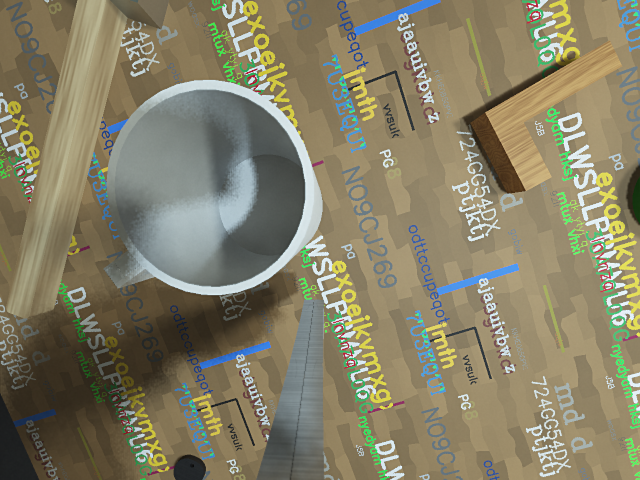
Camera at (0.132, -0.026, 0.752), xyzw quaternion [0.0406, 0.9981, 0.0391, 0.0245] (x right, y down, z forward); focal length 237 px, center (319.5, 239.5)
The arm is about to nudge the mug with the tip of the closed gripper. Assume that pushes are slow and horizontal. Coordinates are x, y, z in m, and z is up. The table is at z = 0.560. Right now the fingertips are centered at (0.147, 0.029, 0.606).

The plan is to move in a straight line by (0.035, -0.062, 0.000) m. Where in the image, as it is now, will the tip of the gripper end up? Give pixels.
(249, 215)

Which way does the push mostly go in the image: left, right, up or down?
up

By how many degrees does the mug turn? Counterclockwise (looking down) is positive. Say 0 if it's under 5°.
0

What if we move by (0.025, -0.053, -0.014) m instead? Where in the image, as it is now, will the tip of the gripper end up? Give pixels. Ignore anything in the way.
(273, 227)
